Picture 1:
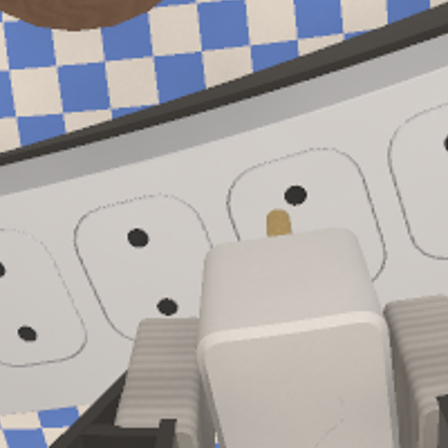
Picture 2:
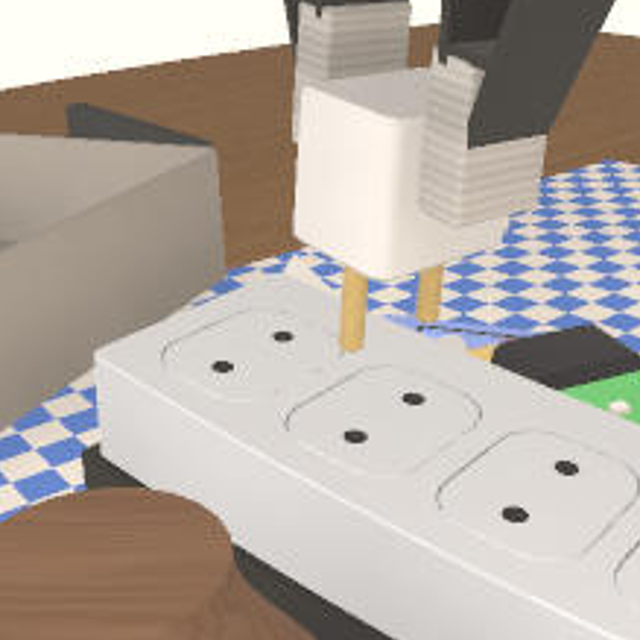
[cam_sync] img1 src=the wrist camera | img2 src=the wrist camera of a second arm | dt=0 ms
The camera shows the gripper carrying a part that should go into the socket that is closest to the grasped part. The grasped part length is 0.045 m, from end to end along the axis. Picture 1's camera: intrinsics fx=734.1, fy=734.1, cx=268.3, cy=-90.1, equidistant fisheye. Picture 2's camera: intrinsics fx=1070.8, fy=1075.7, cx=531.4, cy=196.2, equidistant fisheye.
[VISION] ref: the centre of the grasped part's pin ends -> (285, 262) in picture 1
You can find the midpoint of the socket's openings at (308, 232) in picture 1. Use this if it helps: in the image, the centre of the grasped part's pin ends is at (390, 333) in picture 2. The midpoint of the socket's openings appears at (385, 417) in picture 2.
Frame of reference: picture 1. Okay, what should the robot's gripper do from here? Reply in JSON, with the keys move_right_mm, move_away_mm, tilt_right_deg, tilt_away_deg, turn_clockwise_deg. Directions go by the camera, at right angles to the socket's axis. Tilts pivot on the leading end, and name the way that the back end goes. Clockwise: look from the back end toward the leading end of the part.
{"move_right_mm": 5.5, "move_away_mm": 6.0, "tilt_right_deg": -1, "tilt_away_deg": -1, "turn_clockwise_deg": -9}

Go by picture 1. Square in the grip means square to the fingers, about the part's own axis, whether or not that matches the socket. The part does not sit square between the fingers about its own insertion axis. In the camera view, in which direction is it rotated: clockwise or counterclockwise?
Counterclockwise

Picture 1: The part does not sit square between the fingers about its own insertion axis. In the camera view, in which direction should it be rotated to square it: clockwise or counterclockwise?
Clockwise

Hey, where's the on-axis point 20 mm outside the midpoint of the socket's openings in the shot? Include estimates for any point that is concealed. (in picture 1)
(316, 275)

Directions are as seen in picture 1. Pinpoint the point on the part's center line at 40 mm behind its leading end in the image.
(301, 393)

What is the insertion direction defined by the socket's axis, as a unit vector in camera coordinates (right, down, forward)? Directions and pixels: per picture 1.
[-0.03, -0.02, 1.00]

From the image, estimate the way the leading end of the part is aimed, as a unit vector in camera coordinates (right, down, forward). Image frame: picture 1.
[-0.04, -0.03, 1.00]

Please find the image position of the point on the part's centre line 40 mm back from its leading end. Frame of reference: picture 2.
(409, 120)

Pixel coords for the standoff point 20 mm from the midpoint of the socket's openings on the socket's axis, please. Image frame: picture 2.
(392, 328)

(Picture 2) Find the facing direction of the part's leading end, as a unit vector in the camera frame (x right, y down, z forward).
[-0.13, 0.93, 0.33]

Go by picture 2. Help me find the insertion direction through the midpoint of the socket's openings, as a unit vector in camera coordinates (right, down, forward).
[-0.13, 0.93, 0.35]

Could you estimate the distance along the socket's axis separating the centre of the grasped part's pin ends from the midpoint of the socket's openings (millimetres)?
23 mm

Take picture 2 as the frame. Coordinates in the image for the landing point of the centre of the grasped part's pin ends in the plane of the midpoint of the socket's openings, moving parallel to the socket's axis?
(381, 439)

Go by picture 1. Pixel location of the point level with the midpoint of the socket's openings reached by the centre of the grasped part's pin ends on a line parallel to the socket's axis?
(279, 211)
